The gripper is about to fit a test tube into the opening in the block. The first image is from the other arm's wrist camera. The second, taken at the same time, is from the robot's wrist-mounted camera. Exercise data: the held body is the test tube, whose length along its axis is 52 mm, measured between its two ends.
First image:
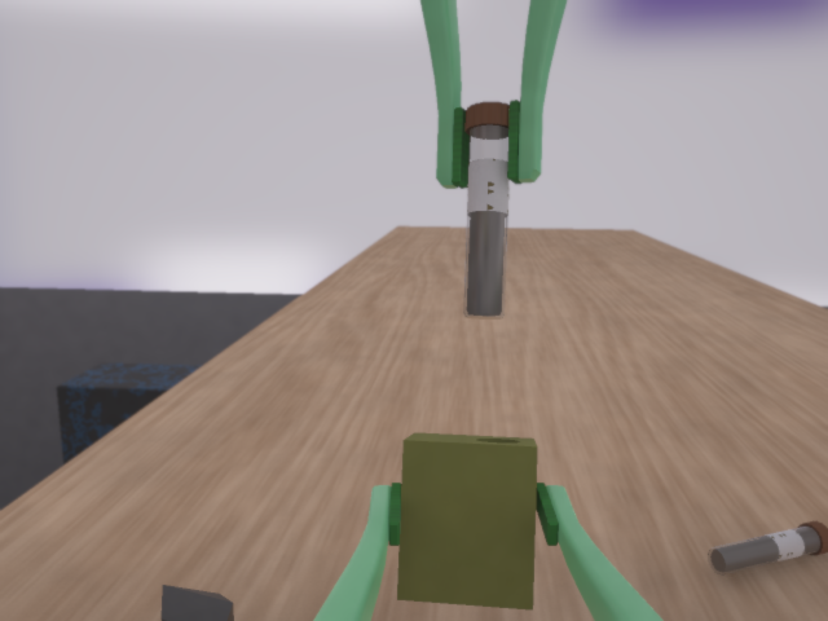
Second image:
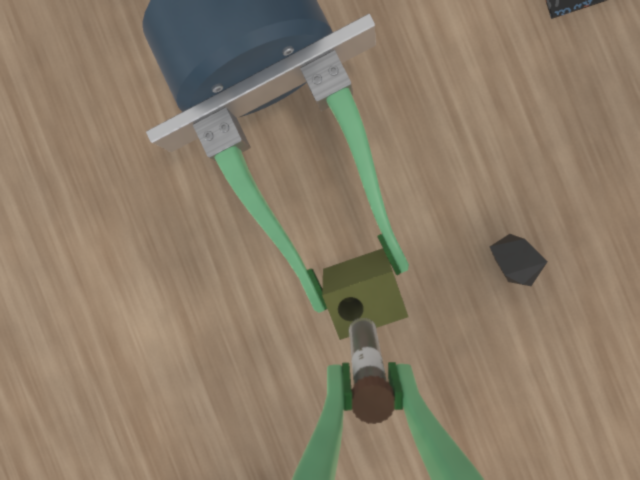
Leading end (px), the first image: [483, 318]
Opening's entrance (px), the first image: [498, 440]
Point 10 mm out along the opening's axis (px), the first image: [499, 399]
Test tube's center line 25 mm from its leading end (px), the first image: [487, 217]
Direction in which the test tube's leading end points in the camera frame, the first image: [-0.04, 1.00, -0.07]
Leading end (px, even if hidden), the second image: [362, 329]
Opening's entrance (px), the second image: [350, 309]
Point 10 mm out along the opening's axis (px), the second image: [351, 318]
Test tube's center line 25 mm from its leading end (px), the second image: [367, 360]
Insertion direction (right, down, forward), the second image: [0.01, -0.27, 0.96]
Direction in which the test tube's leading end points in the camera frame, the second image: [0.01, -0.27, 0.96]
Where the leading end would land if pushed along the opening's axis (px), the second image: [358, 300]
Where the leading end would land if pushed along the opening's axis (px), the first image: [479, 440]

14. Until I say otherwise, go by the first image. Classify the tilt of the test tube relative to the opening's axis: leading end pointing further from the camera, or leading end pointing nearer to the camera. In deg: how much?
0°

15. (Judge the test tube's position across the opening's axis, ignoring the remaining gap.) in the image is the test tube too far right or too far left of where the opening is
too far left

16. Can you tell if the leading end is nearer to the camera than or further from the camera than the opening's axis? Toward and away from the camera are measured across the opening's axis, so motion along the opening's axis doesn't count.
Nearer

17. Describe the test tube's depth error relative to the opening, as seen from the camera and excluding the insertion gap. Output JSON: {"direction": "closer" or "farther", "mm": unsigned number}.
{"direction": "closer", "mm": 2.5}

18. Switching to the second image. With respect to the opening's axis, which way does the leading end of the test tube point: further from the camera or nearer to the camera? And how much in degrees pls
0°
